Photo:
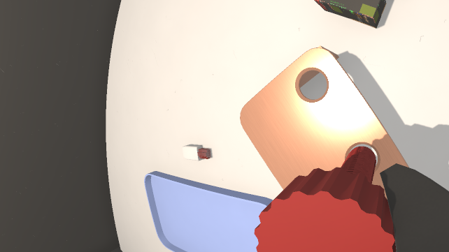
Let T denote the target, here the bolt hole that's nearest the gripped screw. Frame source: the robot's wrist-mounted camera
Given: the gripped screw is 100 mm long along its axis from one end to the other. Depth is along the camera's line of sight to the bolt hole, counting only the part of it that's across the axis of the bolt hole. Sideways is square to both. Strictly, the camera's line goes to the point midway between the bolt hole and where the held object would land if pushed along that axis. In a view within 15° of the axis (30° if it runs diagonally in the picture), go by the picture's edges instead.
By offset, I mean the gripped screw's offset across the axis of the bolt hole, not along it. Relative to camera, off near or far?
Near

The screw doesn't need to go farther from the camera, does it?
Yes, it does.

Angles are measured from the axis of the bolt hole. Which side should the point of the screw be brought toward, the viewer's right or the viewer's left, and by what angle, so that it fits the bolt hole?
The viewer's right, 2°

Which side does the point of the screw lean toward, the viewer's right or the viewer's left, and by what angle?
The viewer's left, 2°

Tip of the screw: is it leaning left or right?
Left.
